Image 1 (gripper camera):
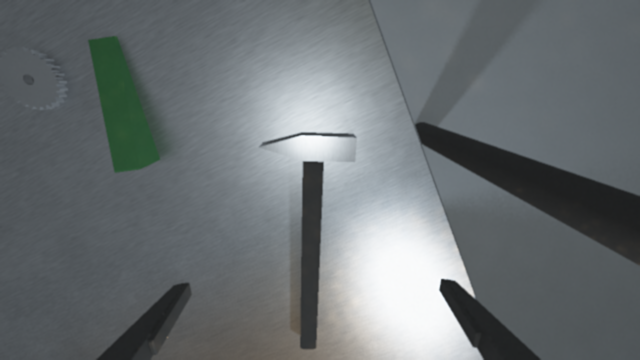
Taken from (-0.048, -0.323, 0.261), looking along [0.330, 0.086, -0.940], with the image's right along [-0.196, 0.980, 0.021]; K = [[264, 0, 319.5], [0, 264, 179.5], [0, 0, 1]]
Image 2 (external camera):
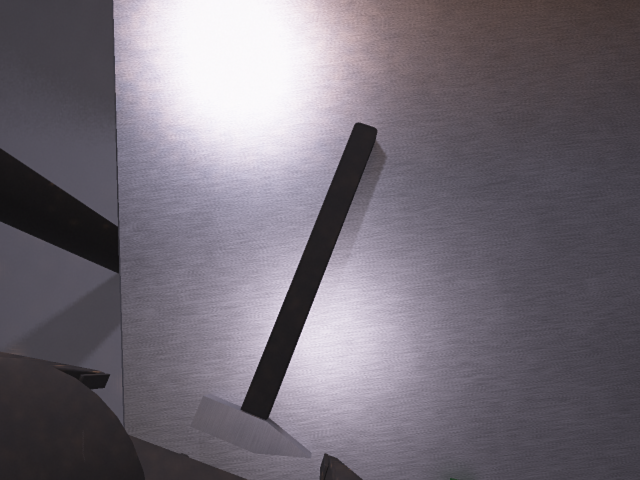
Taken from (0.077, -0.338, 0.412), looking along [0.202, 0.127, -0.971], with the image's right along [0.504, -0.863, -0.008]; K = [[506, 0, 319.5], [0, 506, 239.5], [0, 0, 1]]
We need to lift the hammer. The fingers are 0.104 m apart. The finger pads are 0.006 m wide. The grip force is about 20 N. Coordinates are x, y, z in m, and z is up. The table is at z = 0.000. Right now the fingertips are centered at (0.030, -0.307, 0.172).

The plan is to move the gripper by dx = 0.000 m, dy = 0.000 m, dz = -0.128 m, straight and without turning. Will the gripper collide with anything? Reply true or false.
false

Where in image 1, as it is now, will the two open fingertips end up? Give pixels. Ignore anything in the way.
(255, 181) and (374, 180)

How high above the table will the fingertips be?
0.044 m

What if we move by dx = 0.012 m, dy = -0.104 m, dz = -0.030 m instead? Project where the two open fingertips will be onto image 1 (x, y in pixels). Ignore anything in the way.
(4, 234) and (212, 231)

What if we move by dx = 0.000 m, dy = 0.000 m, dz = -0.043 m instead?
(224, 233) and (405, 230)
